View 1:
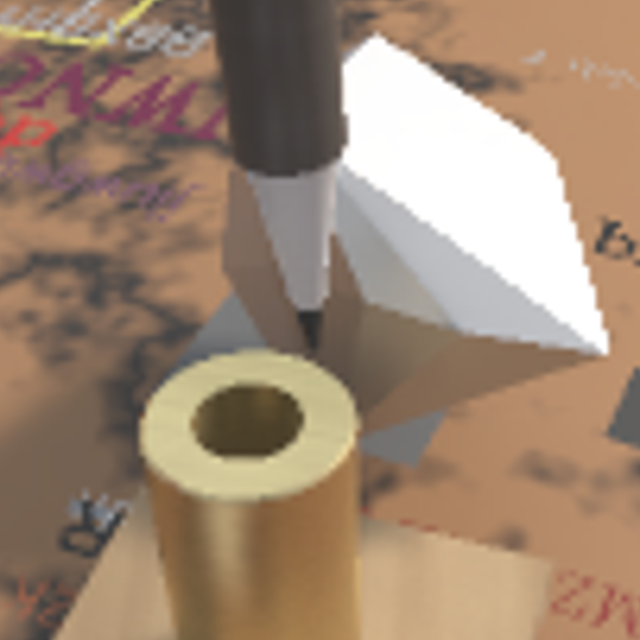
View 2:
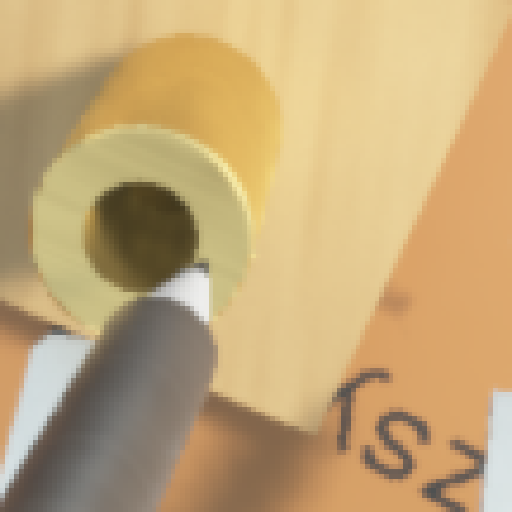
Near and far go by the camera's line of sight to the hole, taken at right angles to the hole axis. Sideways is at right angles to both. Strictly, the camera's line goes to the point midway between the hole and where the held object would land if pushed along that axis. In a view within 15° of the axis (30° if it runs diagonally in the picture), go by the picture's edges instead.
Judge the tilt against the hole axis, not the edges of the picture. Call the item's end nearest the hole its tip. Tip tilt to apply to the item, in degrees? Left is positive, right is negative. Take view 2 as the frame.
+3°
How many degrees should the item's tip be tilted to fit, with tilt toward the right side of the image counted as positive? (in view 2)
-3°
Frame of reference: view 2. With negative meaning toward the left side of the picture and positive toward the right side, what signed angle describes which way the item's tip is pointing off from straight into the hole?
+3°
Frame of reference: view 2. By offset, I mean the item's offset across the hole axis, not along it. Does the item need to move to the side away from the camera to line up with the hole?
Yes
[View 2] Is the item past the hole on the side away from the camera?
No
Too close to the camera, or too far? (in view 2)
Too close.
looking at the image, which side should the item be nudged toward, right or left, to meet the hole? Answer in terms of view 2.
left
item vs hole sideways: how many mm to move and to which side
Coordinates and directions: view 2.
6.2 mm, left
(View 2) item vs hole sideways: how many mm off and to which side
6.2 mm, right
